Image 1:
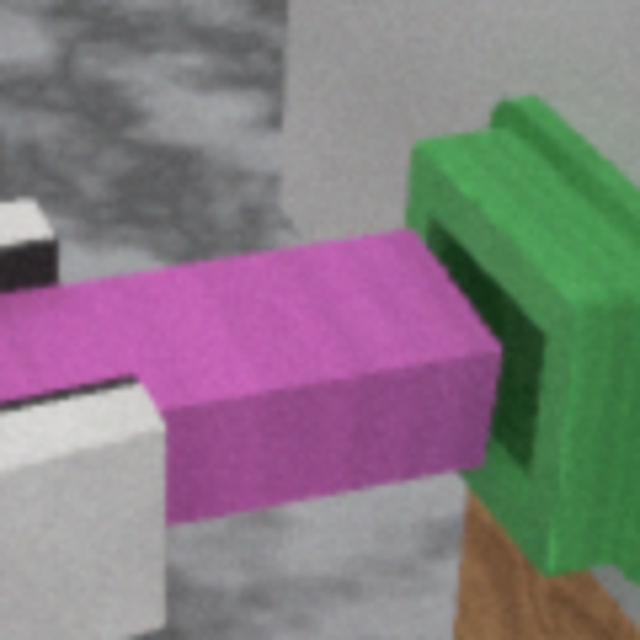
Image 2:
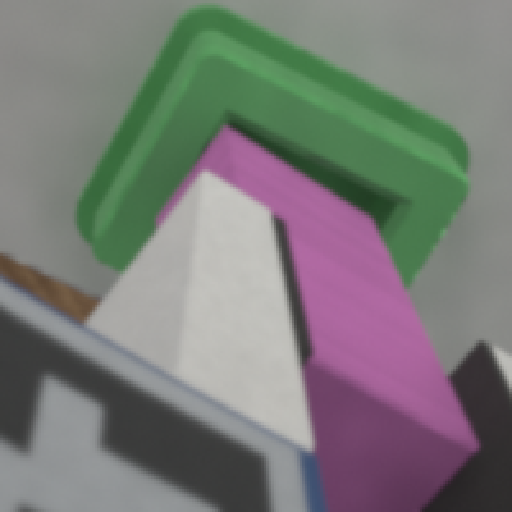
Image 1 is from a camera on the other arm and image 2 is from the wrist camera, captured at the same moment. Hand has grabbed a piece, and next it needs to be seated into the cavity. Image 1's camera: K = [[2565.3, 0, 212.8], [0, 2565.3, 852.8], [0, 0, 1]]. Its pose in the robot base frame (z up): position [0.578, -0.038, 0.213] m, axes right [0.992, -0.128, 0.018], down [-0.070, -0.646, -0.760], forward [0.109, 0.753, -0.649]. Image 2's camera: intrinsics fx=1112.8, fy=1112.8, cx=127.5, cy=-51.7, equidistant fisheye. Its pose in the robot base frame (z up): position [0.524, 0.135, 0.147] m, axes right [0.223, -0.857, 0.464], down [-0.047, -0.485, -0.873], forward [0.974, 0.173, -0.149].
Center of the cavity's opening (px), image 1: (477, 356)
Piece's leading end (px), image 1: (450, 345)
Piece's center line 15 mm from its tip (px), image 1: (264, 378)
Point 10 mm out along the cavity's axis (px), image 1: (354, 378)
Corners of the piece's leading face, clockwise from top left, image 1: (415, 227), (505, 348), (485, 465), (400, 342)
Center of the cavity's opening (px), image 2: (283, 222)
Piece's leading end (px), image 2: (265, 218)
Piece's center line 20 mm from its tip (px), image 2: (291, 323)
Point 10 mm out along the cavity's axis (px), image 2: (297, 269)
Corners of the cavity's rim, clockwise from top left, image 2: (230, 123), (400, 207), (332, 313), (164, 235)
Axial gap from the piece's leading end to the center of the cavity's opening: 1.3 mm
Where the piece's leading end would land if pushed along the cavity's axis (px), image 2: (263, 212)
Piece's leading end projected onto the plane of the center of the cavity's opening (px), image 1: (465, 343)
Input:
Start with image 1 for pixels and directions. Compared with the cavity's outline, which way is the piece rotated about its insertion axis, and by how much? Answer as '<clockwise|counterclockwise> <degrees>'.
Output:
clockwise 6
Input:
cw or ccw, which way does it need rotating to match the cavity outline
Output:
ccw
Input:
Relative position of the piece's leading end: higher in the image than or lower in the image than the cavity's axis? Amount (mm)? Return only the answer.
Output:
1.2 mm higher
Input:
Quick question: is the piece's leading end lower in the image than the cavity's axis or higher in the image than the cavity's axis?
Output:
Higher
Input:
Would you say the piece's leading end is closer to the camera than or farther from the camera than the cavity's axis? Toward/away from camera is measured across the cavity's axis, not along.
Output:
Farther
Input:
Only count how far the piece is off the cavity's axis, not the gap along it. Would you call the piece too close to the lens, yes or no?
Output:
No
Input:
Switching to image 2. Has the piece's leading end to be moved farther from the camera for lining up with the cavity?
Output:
Yes
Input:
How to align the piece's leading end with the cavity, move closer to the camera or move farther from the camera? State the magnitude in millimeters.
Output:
1.5 mm farther
